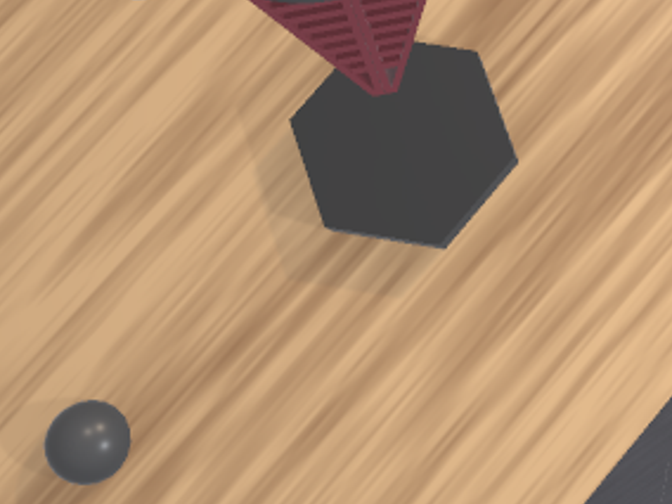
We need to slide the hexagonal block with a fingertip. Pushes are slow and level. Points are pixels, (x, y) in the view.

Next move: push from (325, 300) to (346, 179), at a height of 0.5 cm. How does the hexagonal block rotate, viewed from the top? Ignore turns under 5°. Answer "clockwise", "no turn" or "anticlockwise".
clockwise
